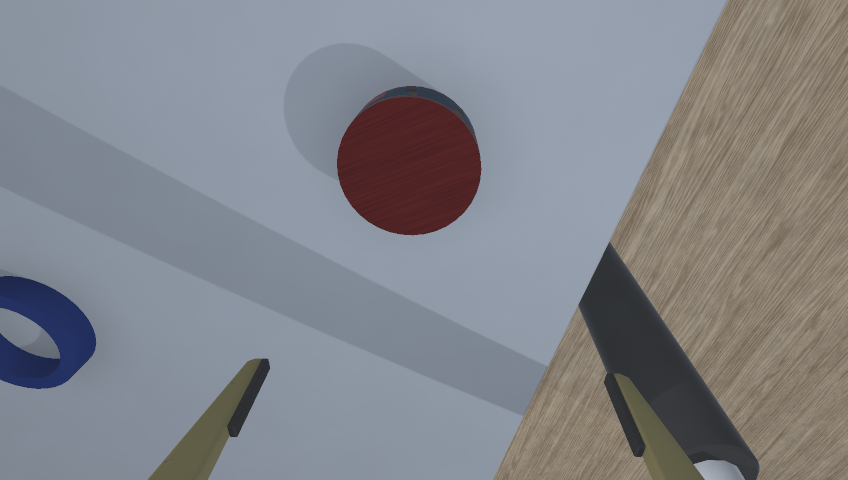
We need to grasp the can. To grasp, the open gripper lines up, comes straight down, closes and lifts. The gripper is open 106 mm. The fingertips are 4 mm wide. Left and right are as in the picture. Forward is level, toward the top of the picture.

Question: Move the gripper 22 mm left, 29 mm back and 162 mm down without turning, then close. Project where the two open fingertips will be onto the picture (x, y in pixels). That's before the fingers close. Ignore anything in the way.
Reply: (329, 221) and (486, 226)

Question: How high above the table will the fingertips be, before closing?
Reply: 17 mm

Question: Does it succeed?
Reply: No.

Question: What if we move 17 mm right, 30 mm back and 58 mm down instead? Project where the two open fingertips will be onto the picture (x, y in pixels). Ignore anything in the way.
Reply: (359, 321) and (588, 330)

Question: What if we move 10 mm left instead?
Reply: (239, 361) and (571, 376)

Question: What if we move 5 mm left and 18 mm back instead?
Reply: (265, 402) and (580, 416)
